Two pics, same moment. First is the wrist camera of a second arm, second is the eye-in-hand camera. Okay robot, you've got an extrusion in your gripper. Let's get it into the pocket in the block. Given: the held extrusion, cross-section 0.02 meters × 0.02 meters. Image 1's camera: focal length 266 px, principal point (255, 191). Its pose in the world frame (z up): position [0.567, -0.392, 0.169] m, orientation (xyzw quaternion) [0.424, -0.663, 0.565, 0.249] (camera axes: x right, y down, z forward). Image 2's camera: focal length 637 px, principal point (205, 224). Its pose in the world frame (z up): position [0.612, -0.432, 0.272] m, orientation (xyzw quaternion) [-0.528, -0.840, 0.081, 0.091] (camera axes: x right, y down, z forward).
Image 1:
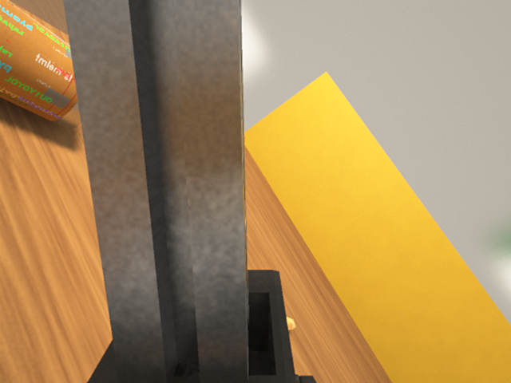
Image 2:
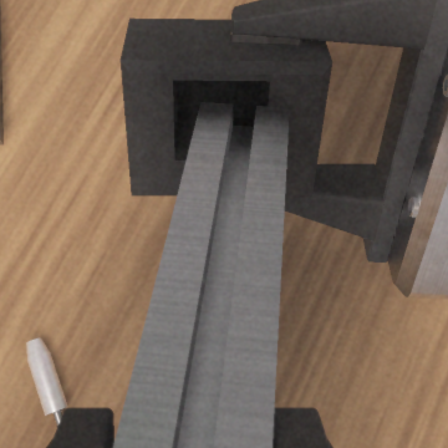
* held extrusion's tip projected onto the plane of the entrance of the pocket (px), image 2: (243, 138)
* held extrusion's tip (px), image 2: (243, 142)
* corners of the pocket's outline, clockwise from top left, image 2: (172, 80), (270, 81), (263, 161), (174, 160)
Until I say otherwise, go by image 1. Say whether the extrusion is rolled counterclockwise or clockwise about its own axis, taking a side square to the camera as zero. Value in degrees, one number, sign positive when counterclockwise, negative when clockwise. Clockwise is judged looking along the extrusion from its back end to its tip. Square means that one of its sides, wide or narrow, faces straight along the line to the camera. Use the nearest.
-14
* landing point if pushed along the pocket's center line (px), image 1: (197, 349)
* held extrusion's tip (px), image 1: (196, 343)
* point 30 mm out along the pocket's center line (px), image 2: (223, 203)
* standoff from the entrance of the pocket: 2 mm
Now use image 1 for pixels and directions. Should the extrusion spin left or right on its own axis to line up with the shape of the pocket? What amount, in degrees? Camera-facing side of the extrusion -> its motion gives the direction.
left, 1°
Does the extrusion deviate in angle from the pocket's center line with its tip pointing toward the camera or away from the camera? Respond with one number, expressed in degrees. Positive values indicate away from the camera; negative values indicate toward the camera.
-7
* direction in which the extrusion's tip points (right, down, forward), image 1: [0.02, 0.98, 0.21]
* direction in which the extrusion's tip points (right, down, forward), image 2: [0.13, -0.65, 0.75]
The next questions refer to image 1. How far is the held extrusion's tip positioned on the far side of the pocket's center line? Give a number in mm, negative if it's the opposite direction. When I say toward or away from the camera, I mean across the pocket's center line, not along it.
-5
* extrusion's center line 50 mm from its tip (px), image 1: (177, 67)
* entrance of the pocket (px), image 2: (220, 122)
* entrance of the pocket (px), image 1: (222, 326)
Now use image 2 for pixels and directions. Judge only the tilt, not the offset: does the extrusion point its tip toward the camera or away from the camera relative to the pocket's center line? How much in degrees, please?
0°
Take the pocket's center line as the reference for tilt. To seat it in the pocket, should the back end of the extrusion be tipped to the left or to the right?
right
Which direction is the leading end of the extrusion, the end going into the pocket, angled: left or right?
right
